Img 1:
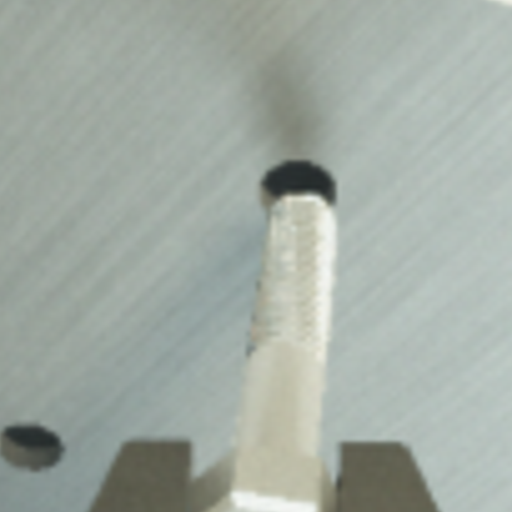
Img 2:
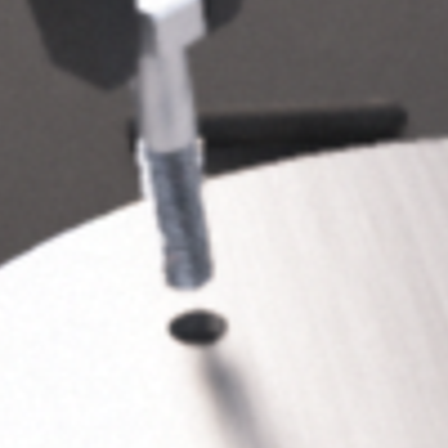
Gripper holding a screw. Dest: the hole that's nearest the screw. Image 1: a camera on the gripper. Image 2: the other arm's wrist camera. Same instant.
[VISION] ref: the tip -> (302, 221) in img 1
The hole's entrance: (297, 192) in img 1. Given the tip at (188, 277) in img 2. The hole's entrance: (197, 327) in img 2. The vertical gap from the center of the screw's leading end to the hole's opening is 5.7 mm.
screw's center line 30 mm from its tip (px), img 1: (270, 488)
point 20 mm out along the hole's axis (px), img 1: (299, 351)
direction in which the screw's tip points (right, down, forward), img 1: [0.07, -0.53, 0.85]
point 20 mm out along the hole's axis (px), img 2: (188, 167)
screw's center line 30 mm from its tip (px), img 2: (153, 35)
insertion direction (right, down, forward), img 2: [0.04, 0.87, 0.49]
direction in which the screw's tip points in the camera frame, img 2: [0.10, 0.84, 0.53]
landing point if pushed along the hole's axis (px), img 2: (190, 321)
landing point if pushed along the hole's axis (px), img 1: (301, 180)
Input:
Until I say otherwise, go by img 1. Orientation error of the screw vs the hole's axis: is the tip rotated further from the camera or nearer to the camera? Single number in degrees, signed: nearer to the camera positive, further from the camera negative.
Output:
-1
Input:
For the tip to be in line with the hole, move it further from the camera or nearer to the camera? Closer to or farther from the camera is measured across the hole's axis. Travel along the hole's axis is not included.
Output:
further
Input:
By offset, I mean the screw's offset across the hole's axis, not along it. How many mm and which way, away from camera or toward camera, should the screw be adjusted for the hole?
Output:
1.2 mm away from the camera.
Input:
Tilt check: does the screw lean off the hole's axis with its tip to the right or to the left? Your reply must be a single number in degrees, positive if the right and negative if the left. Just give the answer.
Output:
5
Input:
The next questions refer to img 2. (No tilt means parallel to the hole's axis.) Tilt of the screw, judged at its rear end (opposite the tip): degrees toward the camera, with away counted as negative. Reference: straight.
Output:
3°
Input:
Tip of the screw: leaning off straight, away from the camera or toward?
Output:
Away
